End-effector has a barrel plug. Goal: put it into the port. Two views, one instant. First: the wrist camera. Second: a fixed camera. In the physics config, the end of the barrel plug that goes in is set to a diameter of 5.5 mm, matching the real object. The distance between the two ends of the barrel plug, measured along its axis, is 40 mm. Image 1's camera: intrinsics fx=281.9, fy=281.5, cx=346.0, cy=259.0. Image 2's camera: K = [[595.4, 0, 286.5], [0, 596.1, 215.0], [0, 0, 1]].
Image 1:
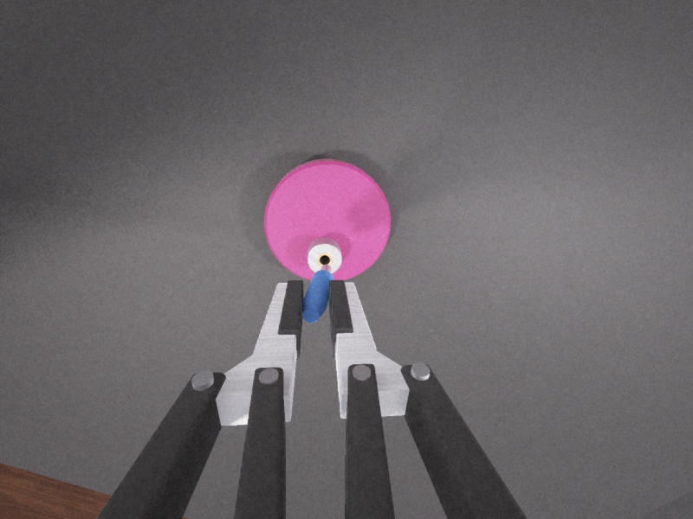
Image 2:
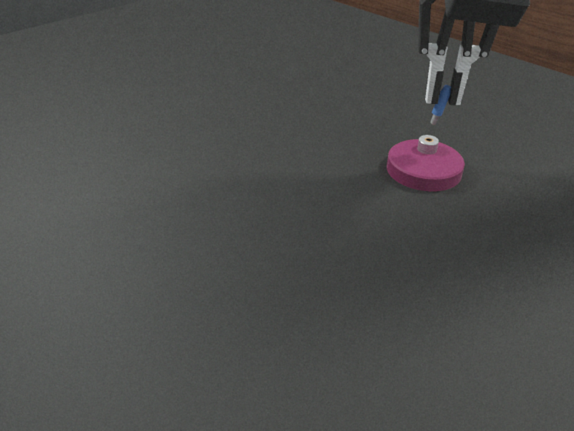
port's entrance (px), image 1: [324, 260]
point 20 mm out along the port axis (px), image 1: [325, 276]
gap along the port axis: 20.6 mm
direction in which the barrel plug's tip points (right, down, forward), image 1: [0.08, -0.41, 0.91]
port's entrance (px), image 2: [428, 139]
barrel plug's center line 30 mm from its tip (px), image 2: [444, 95]
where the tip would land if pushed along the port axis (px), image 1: [325, 252]
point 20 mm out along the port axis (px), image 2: [432, 121]
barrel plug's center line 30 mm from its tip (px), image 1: [315, 301]

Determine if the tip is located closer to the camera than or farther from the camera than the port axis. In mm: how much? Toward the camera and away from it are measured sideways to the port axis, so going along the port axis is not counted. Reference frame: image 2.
closer, 4.7 mm

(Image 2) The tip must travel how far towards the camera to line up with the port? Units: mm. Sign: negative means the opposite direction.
-4.7
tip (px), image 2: [432, 123]

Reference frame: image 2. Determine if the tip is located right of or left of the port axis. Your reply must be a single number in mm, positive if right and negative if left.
+0.7
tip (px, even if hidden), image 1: [326, 268]

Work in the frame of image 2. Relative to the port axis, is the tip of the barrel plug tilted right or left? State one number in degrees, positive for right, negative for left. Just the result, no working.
-10

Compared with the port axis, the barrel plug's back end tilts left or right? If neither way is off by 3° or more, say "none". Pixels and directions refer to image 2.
right
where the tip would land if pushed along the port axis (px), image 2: [429, 142]

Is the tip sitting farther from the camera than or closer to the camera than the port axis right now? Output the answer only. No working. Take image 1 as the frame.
closer

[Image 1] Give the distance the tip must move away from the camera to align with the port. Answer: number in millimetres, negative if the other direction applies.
+4.7
